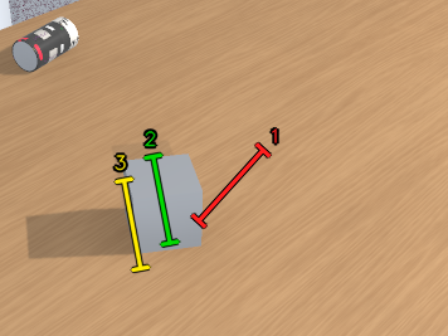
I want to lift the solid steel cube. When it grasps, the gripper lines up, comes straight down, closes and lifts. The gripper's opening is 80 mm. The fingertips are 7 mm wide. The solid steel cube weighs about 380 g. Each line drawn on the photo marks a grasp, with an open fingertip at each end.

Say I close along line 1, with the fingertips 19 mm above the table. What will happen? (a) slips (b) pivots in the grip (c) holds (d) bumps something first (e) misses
d
